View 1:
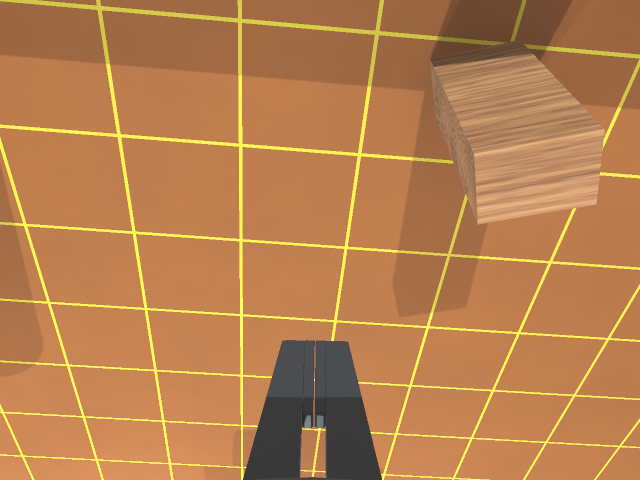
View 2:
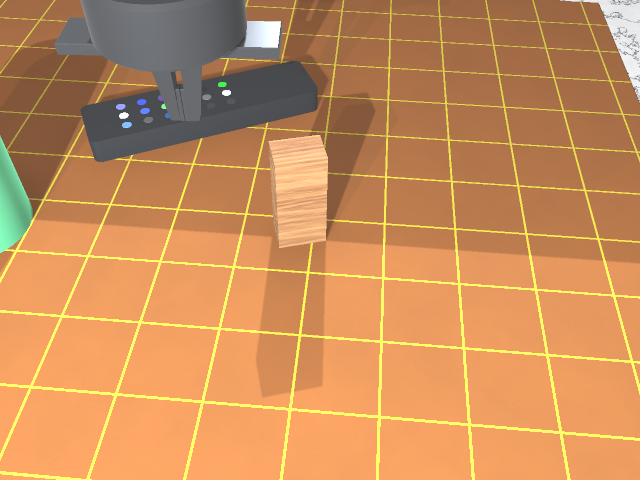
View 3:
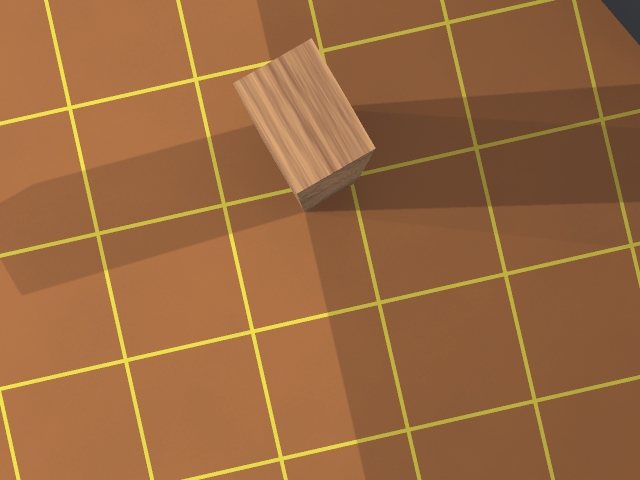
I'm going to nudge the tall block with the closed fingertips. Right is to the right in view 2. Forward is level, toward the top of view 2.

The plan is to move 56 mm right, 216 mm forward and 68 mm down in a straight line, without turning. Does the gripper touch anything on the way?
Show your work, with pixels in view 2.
Path of the gripper's tip: (186, 118) to (302, 25)
Height above the table: 109 mm to 41 mm
Nothing is in the way.
Answer: No.
